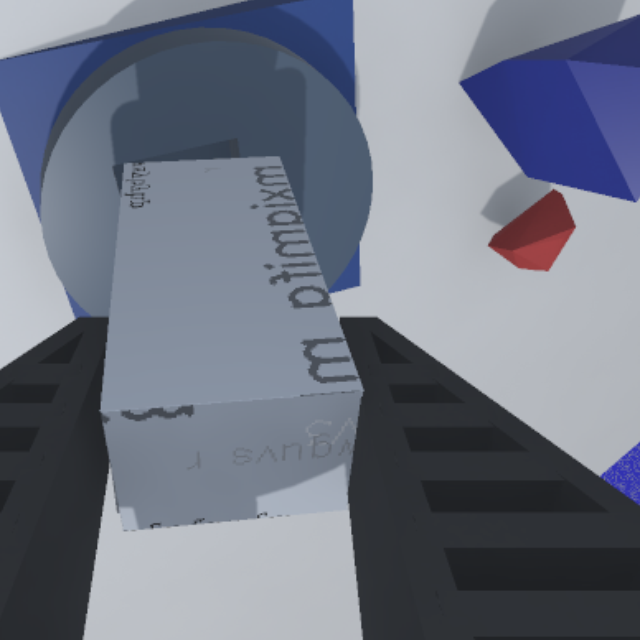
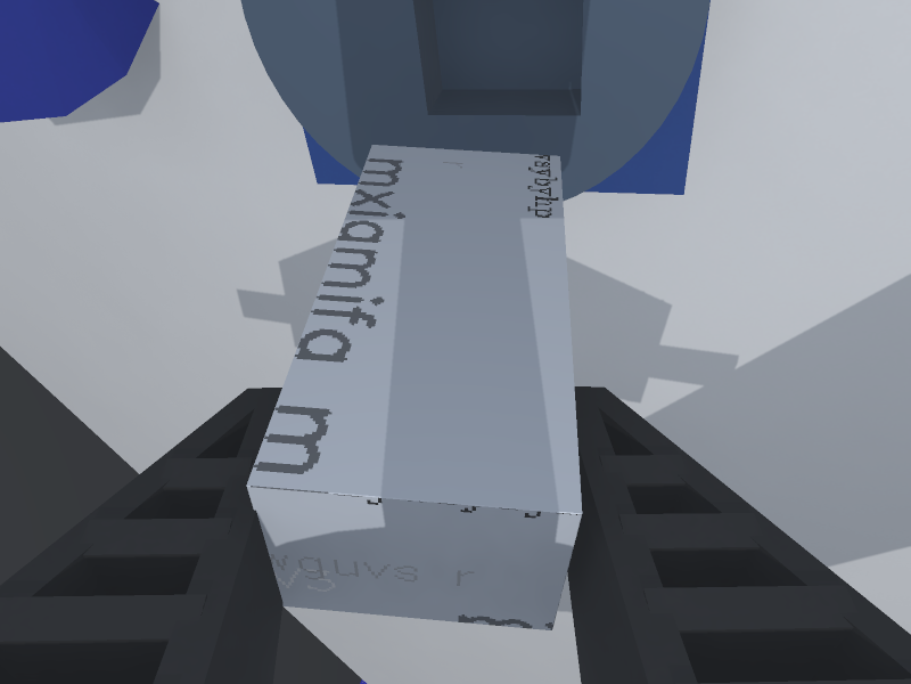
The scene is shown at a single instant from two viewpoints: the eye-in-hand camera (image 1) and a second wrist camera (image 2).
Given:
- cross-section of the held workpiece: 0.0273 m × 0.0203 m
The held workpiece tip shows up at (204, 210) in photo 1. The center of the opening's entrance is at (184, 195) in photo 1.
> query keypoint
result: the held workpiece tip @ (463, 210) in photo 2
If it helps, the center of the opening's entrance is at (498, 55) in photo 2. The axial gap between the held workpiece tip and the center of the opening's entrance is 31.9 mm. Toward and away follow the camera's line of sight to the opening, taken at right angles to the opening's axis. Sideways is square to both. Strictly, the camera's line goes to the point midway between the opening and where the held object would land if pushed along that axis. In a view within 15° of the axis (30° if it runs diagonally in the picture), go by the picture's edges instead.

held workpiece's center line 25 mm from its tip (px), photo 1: (214, 287)
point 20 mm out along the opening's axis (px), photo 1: (201, 235)
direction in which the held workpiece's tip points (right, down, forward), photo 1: [-0.11, -0.59, 0.80]
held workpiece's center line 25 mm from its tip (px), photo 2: (449, 314)
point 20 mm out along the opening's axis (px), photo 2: (475, 103)
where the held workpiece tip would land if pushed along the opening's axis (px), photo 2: (500, 120)
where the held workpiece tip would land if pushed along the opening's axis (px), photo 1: (176, 147)
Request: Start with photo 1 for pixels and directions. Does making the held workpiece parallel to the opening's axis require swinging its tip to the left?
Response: yes
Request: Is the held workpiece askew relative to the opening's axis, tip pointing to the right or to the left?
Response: right
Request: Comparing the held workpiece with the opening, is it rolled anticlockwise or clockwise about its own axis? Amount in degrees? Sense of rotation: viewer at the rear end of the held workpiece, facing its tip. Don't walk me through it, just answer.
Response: 7° clockwise
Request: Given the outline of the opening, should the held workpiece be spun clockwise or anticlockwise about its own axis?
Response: anticlockwise
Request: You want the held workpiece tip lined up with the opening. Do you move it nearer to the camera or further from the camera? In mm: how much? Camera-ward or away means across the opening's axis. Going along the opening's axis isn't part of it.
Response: 12 mm further
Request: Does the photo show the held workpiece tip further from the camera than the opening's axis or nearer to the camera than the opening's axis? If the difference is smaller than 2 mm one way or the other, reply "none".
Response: nearer
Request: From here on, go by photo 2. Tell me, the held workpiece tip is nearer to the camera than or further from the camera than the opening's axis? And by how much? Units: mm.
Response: 11 mm further
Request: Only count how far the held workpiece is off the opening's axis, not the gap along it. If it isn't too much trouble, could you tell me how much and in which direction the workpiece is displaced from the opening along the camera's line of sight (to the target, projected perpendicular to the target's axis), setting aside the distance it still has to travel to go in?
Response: 11 mm away from the camera
